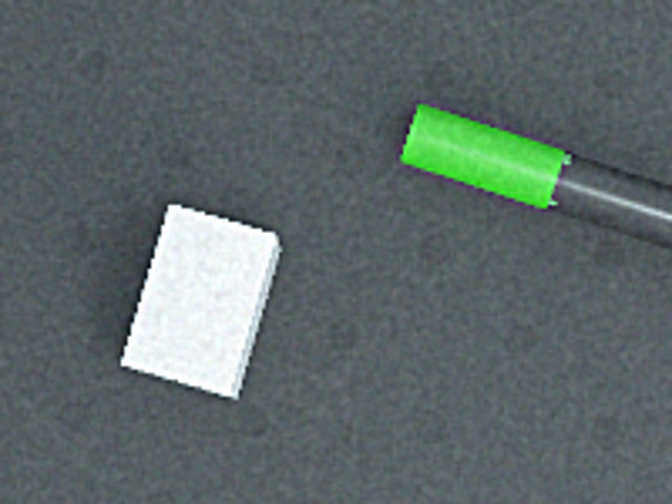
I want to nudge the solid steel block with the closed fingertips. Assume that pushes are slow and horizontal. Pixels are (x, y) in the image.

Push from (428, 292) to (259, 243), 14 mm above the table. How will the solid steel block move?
It slides, and turns counterclockwise by about 10° (seen from above).
